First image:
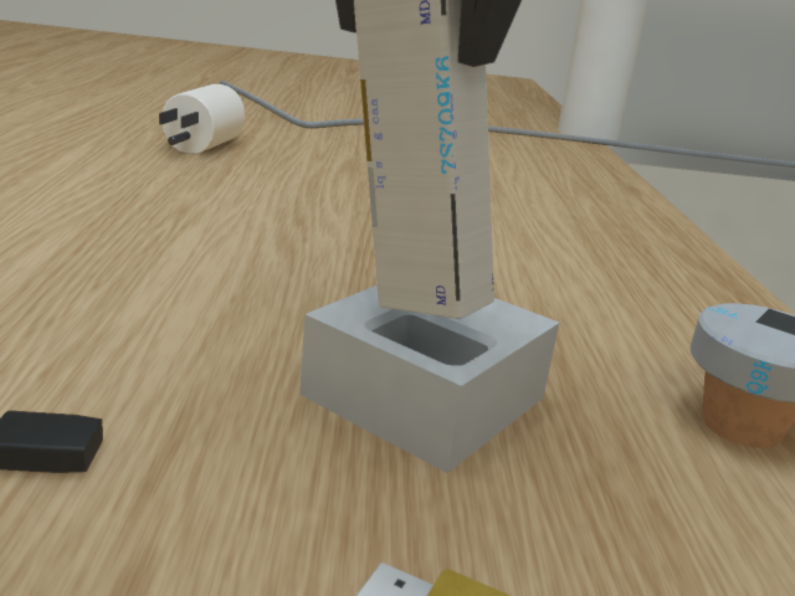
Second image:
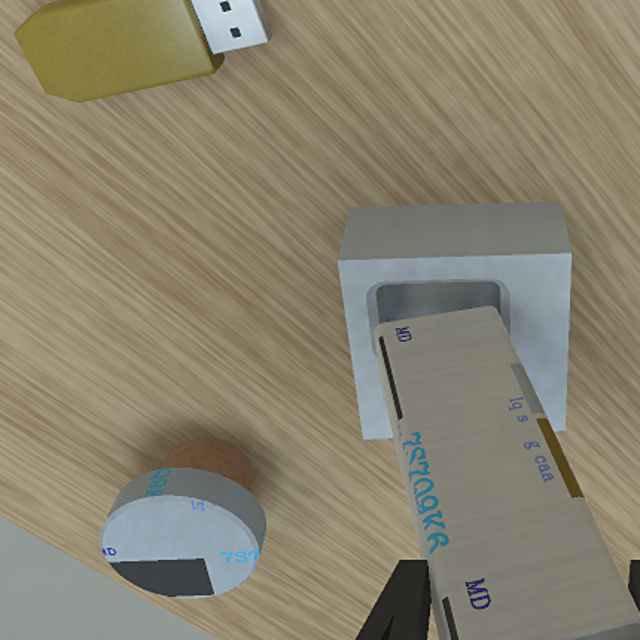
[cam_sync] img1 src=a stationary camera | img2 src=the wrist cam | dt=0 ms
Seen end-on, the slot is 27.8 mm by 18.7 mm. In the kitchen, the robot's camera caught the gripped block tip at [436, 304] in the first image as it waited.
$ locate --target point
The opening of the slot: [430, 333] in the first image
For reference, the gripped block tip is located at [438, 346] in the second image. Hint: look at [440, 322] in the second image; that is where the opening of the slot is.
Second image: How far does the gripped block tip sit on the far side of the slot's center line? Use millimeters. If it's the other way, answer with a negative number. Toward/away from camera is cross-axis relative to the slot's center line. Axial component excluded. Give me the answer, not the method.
0

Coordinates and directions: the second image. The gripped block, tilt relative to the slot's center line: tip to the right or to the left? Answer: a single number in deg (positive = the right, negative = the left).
-13

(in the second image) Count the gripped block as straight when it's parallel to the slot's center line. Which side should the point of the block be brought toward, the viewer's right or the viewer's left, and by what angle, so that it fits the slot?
The viewer's right, 13°

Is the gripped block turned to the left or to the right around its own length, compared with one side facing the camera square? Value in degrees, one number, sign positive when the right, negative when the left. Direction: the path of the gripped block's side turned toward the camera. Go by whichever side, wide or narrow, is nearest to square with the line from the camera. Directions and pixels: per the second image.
12
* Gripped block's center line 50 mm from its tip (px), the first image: [424, 107]
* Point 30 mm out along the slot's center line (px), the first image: [445, 226]
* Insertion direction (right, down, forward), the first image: [-0.11, 0.91, 0.41]
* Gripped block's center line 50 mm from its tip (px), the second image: [496, 515]
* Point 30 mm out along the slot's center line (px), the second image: [436, 409]
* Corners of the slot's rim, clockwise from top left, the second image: [374, 289], [500, 285], [502, 352], [382, 357]
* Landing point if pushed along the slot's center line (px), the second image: [439, 324]
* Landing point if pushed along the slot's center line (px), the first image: [432, 332]
